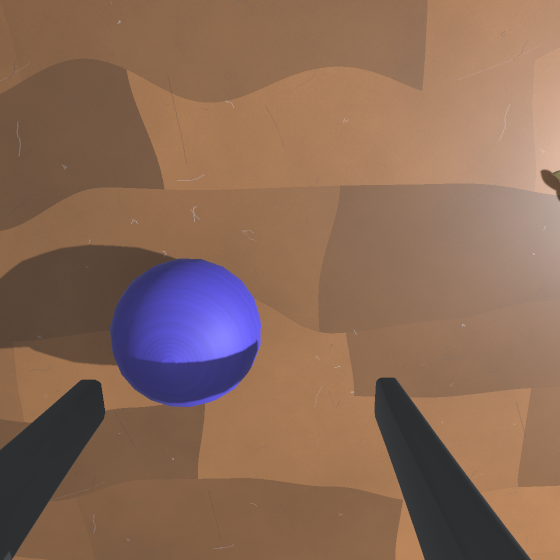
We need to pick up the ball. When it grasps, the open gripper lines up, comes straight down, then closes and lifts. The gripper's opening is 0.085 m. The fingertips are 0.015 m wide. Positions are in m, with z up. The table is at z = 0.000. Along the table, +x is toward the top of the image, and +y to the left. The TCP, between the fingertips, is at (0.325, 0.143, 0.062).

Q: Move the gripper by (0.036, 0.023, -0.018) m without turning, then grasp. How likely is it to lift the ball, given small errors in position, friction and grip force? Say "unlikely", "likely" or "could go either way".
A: unlikely

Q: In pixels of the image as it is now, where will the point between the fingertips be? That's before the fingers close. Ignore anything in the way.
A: (171, 270)

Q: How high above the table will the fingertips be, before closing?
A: 0.044 m
